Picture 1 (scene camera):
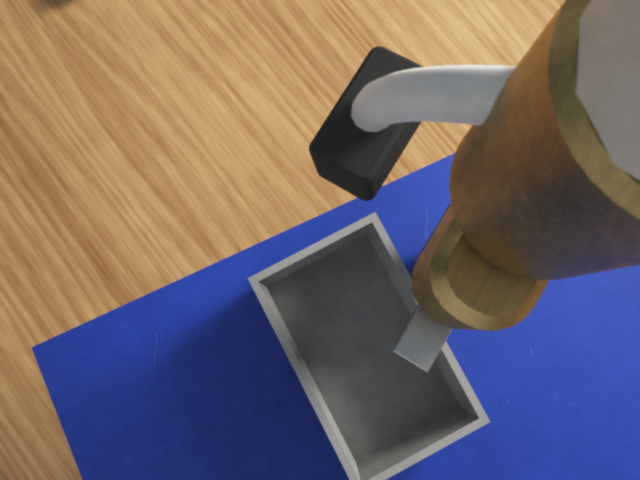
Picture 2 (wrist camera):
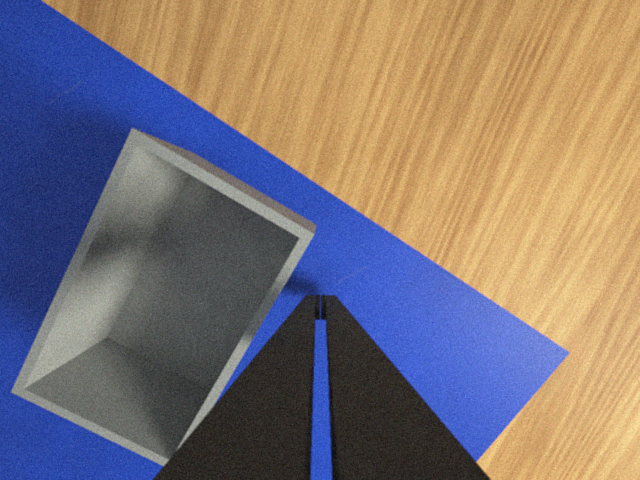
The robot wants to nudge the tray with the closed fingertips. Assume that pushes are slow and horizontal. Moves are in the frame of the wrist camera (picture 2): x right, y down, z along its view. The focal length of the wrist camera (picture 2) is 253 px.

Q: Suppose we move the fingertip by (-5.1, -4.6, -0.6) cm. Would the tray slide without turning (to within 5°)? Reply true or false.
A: false
